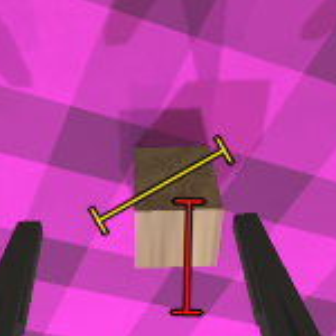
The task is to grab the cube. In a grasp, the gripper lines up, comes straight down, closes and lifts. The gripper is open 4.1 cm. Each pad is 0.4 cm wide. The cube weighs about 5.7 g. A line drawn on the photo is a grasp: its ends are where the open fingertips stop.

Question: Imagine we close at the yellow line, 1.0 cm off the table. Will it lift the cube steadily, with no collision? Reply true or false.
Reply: false
